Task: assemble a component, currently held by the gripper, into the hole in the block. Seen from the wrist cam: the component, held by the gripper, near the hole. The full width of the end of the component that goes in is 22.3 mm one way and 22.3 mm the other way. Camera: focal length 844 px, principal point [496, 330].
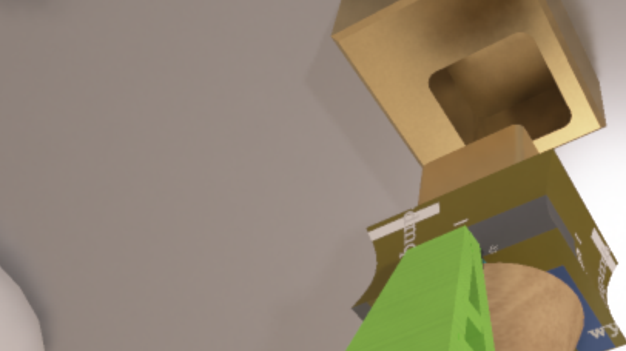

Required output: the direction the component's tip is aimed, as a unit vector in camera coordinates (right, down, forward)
[0.01, -0.73, 0.68]
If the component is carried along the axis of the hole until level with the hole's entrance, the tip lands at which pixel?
[496, 106]
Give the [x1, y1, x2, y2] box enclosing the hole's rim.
[422, 27, 576, 165]
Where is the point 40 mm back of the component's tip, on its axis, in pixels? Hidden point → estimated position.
[492, 329]
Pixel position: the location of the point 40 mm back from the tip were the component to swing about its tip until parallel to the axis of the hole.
[496, 326]
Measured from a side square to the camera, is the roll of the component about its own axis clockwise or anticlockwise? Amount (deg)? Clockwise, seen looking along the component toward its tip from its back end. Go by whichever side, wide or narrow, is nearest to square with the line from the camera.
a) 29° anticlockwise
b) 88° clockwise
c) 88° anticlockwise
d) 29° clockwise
a
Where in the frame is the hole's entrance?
[501, 100]
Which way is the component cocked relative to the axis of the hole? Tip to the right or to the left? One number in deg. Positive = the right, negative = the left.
1
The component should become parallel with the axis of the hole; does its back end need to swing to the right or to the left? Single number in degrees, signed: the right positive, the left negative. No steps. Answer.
1
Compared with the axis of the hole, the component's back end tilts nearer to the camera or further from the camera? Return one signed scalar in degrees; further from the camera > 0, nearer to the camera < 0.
1
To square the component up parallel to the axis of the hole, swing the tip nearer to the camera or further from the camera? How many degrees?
Further, 1°
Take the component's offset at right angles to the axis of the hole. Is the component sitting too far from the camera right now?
Yes
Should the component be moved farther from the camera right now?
No
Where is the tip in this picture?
[496, 183]
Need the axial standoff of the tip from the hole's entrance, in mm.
29 mm
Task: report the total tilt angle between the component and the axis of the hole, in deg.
1°
